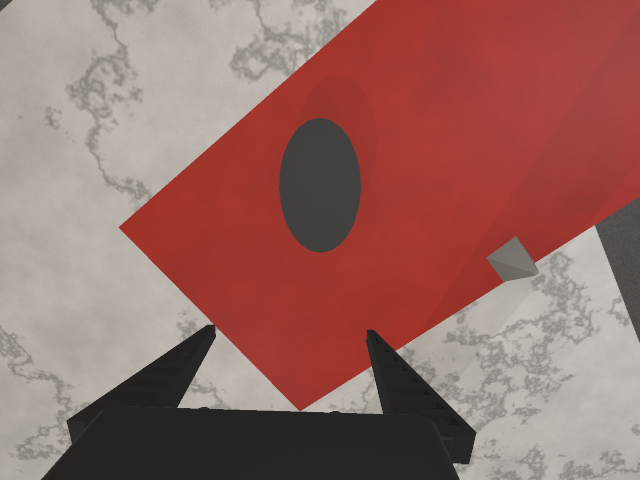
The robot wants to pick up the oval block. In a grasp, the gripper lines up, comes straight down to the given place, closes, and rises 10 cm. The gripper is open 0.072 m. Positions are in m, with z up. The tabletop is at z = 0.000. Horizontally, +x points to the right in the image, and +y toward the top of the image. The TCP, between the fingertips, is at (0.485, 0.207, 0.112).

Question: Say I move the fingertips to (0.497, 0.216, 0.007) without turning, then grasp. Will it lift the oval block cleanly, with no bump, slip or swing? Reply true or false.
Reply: false

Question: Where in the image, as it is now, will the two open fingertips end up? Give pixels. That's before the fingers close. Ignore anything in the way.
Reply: (273, 247) and (361, 250)

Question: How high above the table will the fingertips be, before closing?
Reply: 0.007 m
